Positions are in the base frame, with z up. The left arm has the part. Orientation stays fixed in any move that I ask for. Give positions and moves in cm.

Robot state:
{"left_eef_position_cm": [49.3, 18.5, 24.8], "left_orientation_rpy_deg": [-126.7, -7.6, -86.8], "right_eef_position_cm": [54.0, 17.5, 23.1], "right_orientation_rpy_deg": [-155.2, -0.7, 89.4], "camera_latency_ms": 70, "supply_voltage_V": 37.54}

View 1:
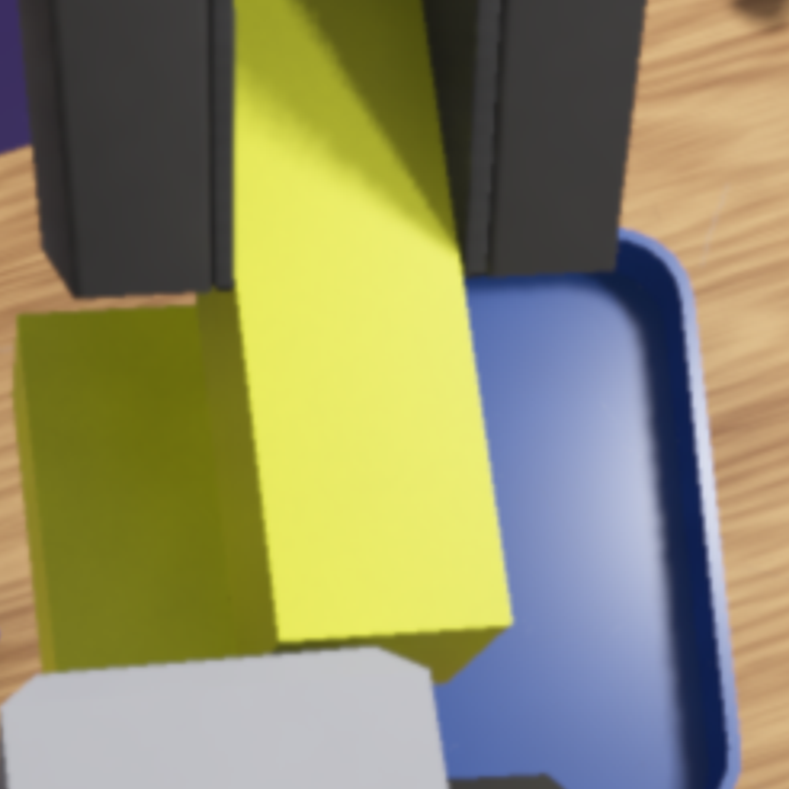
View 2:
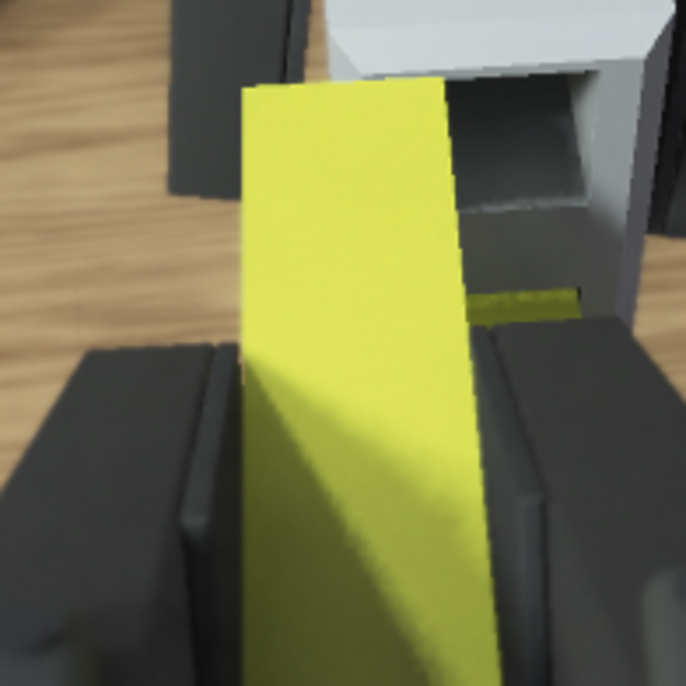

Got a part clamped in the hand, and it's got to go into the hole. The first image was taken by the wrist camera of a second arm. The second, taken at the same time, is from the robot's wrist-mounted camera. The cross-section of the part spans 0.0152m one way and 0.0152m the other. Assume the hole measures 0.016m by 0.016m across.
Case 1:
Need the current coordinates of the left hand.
[49.3, 18.5, 24.8]

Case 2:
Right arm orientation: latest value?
[-155.2, -0.7, 89.4]
